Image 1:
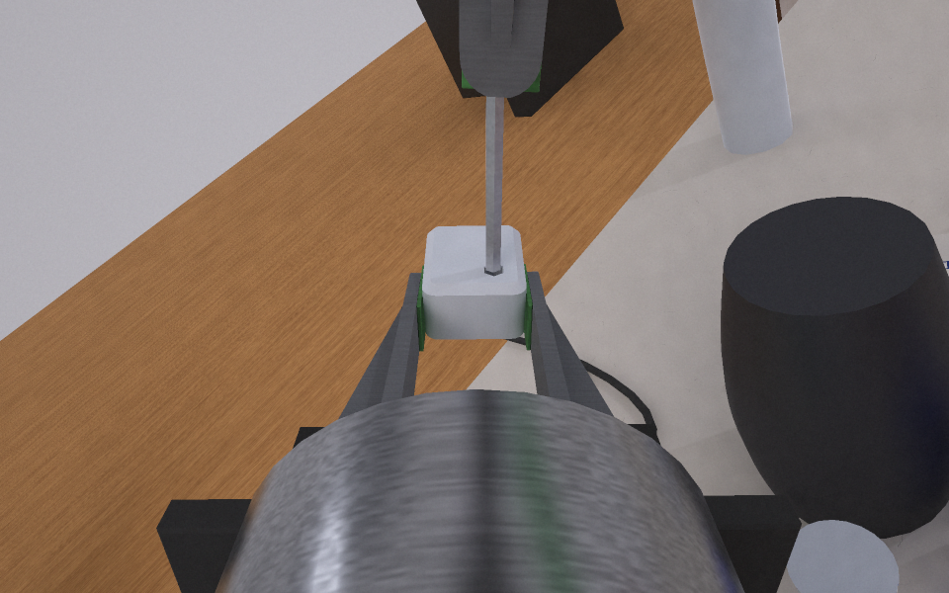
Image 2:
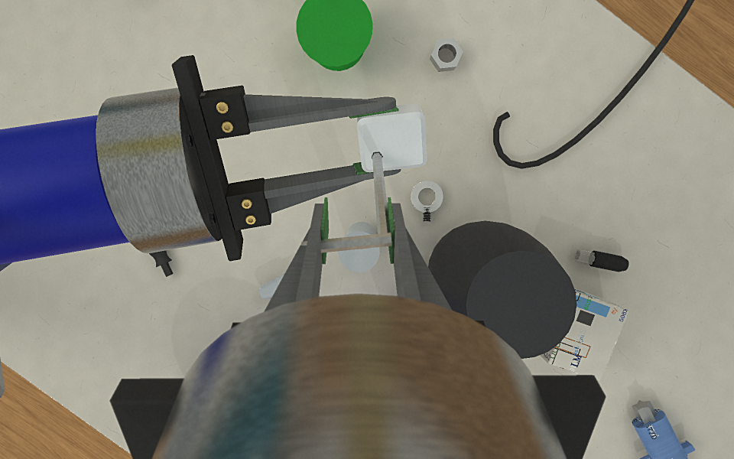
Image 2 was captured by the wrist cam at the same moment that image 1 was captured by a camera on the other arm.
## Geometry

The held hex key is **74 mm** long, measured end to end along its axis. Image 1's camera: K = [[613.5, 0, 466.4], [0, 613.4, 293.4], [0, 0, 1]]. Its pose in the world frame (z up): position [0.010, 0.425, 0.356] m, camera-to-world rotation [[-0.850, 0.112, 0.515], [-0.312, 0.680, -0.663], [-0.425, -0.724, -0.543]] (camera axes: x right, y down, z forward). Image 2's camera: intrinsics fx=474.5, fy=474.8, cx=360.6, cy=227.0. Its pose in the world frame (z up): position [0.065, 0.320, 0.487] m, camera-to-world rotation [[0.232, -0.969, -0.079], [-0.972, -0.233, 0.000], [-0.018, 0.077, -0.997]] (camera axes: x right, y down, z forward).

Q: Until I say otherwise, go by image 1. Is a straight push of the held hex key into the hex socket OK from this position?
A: Yes. It's lined up and straight, so slide it straight in.
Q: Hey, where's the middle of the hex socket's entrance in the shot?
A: [493, 269]
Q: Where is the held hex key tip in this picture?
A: [493, 268]
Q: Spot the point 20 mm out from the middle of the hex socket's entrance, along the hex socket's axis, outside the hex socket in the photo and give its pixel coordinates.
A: [494, 196]
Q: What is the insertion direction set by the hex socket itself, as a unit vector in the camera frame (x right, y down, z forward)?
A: [0.02, 0.78, 0.62]
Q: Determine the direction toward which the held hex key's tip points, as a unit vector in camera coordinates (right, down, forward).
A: [0.02, 0.78, 0.62]
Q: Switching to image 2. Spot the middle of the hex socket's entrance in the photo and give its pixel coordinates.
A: [377, 156]
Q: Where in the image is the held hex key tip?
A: [376, 156]
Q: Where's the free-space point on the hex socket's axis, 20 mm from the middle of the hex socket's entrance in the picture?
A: [378, 174]
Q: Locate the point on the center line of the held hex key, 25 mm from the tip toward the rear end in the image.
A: [379, 179]
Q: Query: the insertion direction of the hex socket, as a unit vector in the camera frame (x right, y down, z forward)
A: [-0.01, -0.48, 0.88]
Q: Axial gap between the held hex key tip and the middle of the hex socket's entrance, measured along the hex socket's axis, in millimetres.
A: 0 mm
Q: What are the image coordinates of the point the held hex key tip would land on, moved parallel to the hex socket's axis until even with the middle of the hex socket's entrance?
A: [376, 156]
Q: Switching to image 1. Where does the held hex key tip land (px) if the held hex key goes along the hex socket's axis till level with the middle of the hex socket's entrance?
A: [492, 269]
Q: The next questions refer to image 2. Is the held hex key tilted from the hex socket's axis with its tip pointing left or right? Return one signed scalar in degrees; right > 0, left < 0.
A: 0
